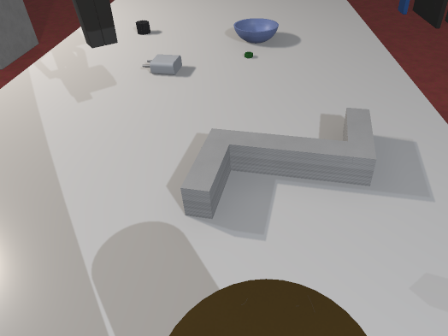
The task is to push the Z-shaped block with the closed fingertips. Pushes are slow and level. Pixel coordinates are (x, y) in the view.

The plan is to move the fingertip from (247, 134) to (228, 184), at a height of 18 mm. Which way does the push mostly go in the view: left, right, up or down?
down

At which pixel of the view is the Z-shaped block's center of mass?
(288, 156)

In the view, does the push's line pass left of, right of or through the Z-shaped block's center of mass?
Left of it

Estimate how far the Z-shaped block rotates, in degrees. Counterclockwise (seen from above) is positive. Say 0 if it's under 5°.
34
